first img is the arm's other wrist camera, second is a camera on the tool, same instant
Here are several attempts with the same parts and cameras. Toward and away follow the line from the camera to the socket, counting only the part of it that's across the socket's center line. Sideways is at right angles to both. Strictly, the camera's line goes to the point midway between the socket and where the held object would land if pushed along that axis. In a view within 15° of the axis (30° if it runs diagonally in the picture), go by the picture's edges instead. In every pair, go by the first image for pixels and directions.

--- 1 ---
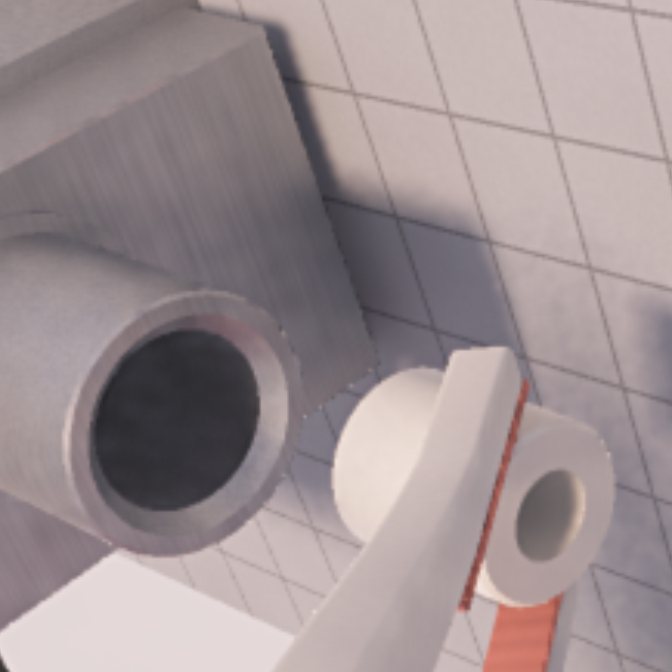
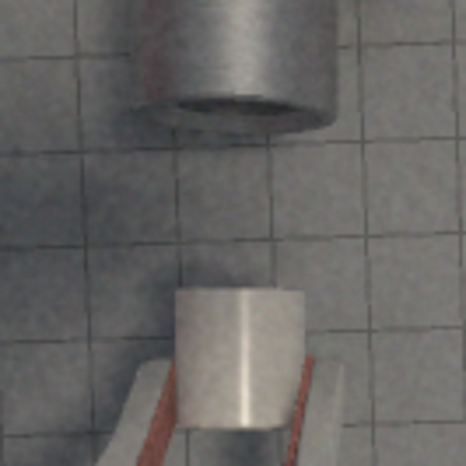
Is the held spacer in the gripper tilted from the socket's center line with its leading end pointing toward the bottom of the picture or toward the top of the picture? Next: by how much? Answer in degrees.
Up, 0.3°
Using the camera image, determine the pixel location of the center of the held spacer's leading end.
(408, 458)

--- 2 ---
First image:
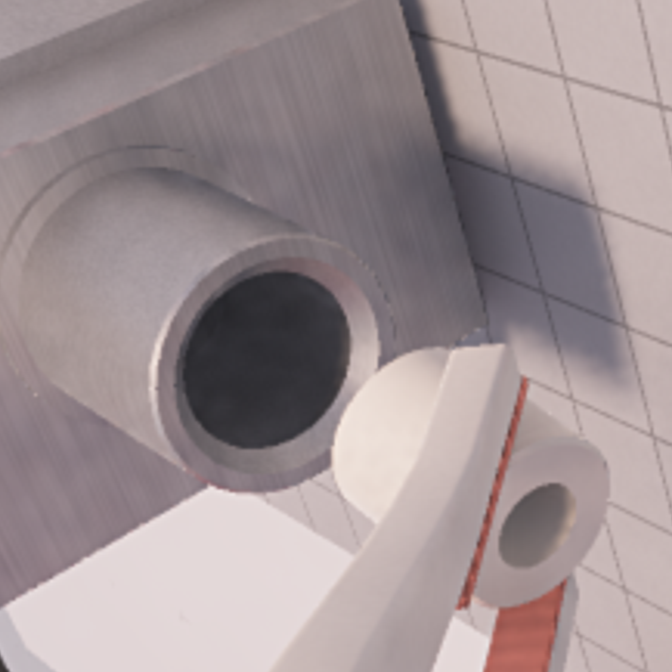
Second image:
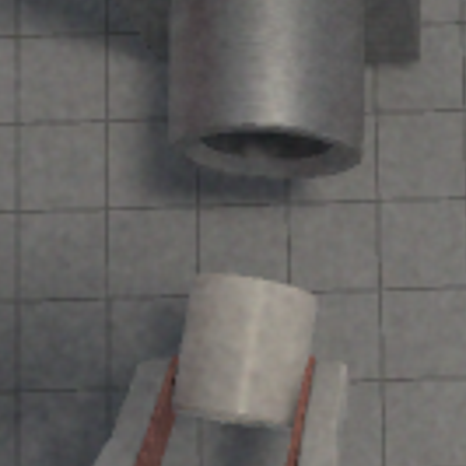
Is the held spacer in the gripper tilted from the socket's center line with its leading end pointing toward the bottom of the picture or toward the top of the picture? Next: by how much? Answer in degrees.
Up, 6.1°
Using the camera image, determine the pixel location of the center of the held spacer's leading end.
(413, 431)

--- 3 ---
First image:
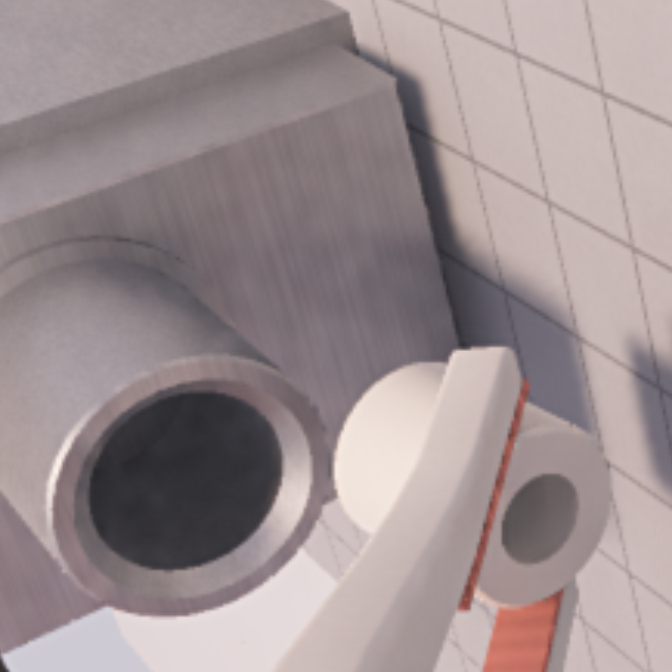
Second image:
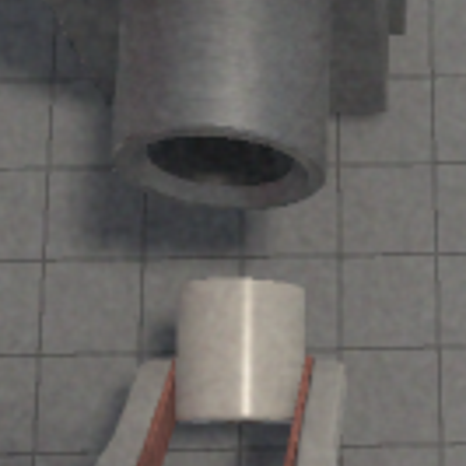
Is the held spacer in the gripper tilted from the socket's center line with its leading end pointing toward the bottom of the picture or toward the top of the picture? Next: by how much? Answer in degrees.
Down, 7.8°
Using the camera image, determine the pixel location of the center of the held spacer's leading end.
(415, 450)
